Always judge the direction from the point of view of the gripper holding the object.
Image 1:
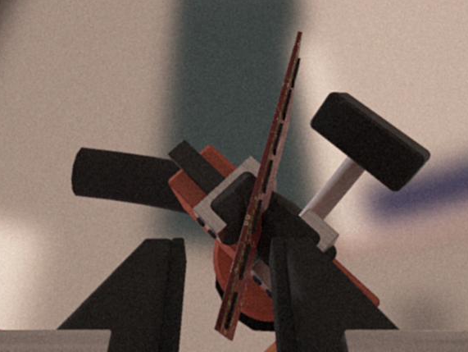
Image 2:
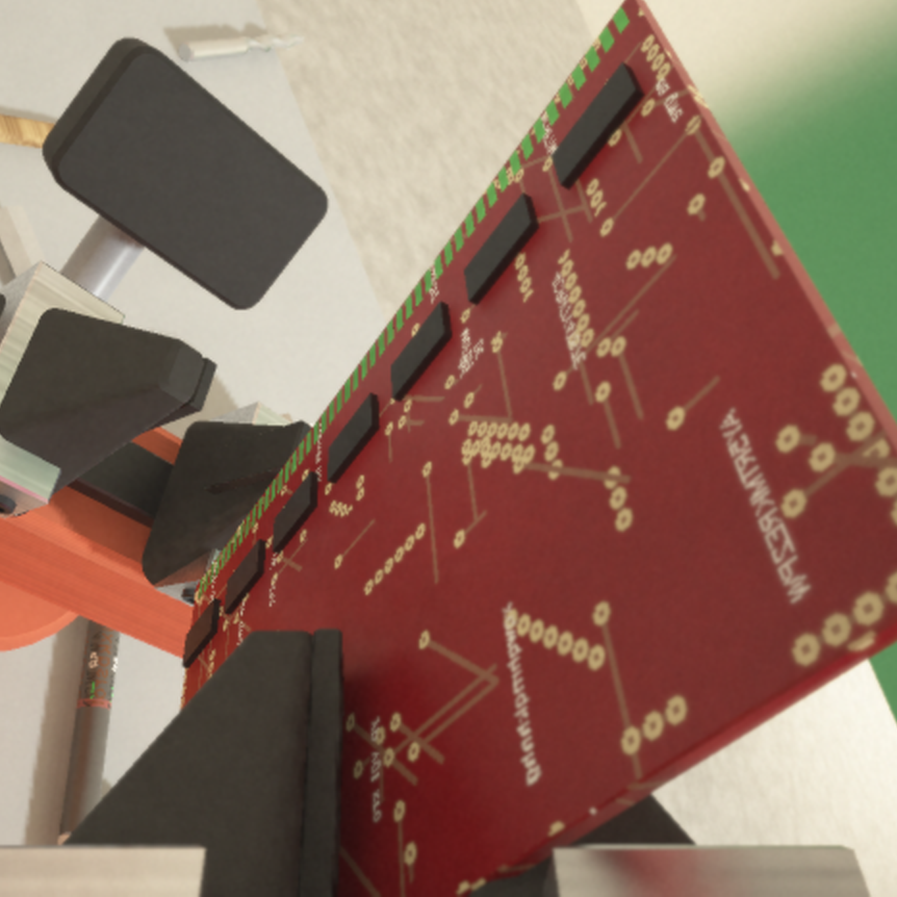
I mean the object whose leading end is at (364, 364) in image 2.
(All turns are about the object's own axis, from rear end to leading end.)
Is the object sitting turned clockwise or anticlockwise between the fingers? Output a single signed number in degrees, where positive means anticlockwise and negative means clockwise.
-30
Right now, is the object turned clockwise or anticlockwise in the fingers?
Clockwise
